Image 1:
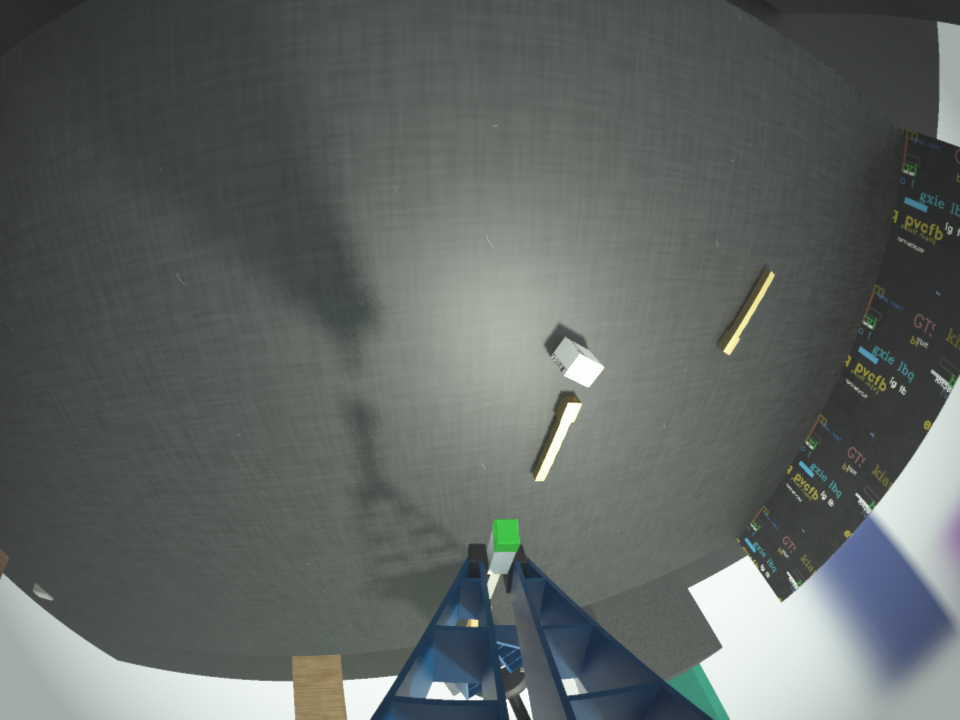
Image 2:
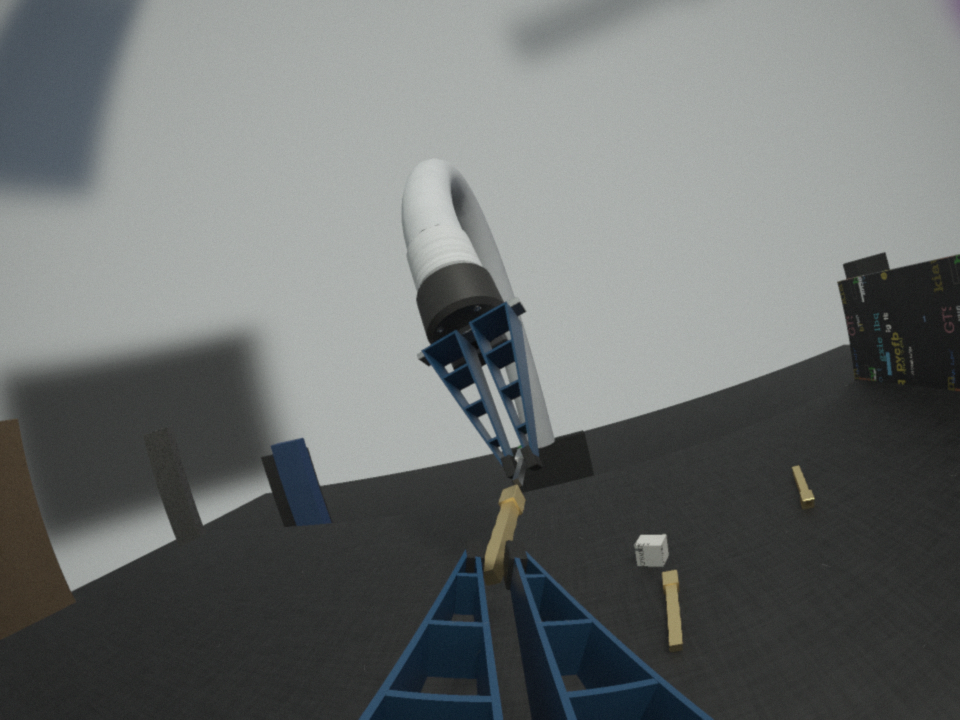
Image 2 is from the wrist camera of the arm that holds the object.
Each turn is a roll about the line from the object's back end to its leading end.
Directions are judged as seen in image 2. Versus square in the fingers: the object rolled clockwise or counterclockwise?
counterclockwise
